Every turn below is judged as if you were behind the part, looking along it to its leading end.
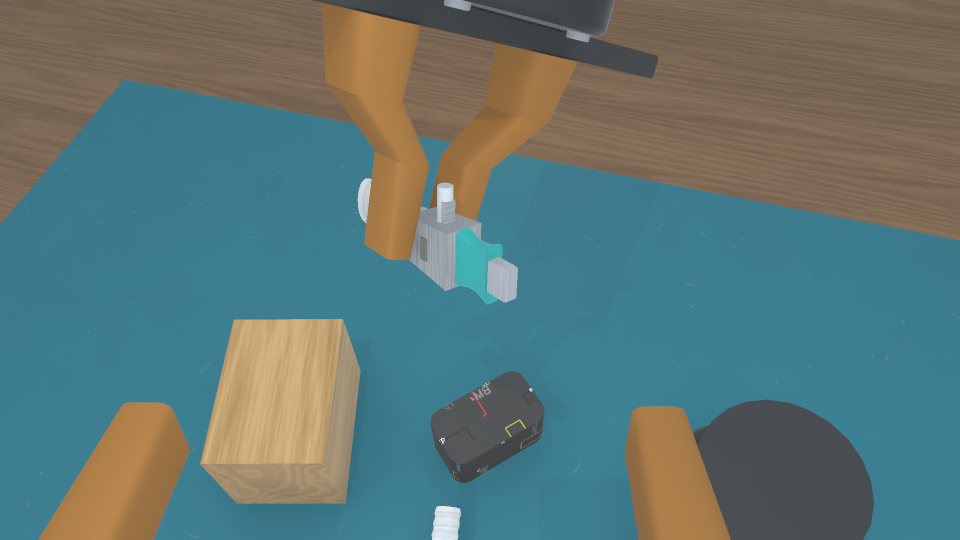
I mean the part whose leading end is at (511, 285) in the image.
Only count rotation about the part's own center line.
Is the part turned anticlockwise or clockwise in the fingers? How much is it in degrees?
clockwise, 15°
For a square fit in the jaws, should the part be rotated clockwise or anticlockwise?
anticlockwise
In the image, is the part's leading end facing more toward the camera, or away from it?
toward
